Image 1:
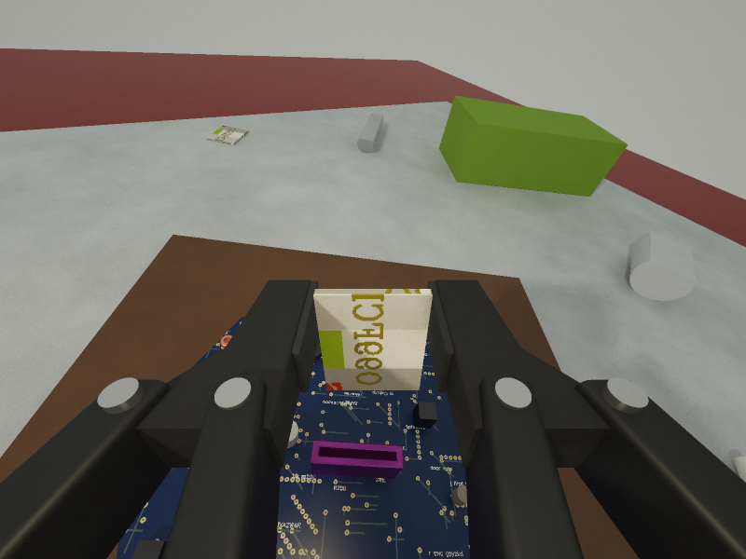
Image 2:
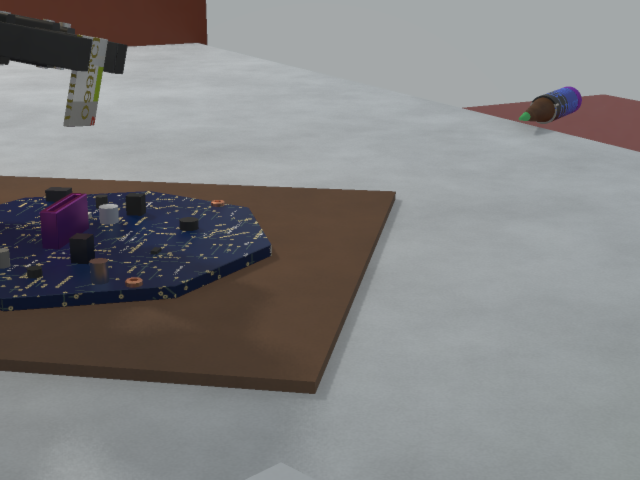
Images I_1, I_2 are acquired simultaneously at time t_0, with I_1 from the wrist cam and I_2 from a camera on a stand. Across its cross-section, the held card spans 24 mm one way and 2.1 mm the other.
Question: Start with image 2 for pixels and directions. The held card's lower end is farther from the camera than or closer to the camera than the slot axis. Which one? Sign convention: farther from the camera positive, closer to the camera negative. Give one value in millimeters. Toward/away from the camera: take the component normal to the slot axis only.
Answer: -3
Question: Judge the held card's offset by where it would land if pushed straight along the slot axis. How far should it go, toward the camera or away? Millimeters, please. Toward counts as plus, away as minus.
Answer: -3 mm
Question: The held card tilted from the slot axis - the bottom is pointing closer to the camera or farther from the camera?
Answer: closer
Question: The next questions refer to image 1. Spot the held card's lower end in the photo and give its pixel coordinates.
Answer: (372, 387)
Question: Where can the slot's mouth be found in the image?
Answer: (358, 453)
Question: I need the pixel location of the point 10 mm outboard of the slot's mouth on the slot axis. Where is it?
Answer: (362, 443)
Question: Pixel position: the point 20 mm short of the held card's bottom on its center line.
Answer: (372, 333)
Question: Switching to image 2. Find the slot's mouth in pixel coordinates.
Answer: (63, 202)
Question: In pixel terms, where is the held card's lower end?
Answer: (79, 125)
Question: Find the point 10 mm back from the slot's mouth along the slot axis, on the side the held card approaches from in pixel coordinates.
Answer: (61, 175)
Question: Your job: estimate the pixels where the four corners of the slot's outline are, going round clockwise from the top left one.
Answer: (46, 210), (73, 194), (80, 194), (53, 210)
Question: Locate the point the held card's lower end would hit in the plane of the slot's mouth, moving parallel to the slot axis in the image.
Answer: (84, 203)
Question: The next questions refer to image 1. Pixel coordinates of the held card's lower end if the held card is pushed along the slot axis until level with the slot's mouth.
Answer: (359, 426)
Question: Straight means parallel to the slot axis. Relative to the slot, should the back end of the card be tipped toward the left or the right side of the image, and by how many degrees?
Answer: Toward the right side, 12 degrees
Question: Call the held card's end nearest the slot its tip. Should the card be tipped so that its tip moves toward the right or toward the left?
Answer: Its tip should move toward the left.
